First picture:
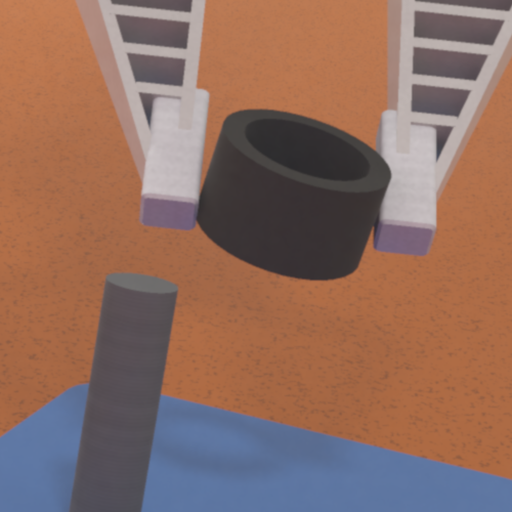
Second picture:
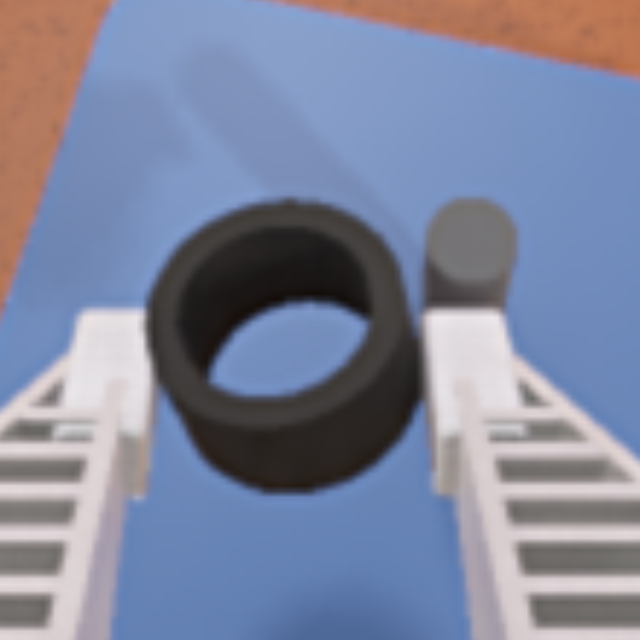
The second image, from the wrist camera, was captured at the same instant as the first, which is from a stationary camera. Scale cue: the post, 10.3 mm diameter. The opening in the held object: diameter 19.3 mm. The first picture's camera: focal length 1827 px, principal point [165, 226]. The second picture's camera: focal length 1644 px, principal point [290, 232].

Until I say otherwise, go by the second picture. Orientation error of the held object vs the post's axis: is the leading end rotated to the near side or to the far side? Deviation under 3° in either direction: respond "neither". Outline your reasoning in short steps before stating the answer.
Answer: Leading end at [300, 382]
10 mm back along its center line: [282, 333]
If it were straight, that would be at [295, 354]
The difference has a component of 22.2 px to the far side
At about 9.73 px/mm, that's 22.2 / 9.73 = 2.3 mm
Its back end leans asin(2.3 / 10) = 13° that way, so its leading end points to the near side
So: near side

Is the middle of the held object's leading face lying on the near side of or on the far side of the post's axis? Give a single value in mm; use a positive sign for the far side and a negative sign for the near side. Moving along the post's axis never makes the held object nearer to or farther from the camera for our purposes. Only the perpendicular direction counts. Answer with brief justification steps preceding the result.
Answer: The second picture: leading end at [300, 382], post at [472, 239]
The first picture: leading end at [277, 236], post at [142, 282]
Let g be the gap along the axis, d the offset away from the second picture's camera, and s the offset to the right in the second picture
s ≈ -18.2 mm
In the second picture it looks -17.2 mm out along the axis: 0.36 g + 0.92 d + 0.13 s = -17.2
In the first picture it looks 10.0 mm out along the axis: 0.97 g - 0.23 d + 0.01 s = 10.0
Solving: g = 6.1 mm, d = -18.5 mm
So: -18.5

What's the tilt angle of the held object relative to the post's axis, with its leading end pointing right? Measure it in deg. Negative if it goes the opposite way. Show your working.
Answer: Leading end at [300, 382]
10 mm back along its center line: [282, 333]
If it were straight, that would be at [295, 354]
The difference has a component of 13.9 px left
At about 10.14 px/mm, that's 13.9 / 10.14 = 1.4 mm
Its back end leans asin(1.4 / 10) = 8° that way, so its leading end points right
So: 8
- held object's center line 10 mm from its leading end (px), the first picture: [297, 177]
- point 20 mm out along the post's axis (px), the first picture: [164, 143]
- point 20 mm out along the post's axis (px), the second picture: [482, 167]
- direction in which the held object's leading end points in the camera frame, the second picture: [0.18, 0.56, 0.81]
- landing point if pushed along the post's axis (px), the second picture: [302, 398]
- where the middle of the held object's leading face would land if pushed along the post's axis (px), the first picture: [270, 275]

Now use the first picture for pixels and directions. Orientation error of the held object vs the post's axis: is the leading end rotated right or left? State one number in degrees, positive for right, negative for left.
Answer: -8

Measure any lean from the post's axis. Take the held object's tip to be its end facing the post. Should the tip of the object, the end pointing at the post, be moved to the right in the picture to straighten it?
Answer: Yes
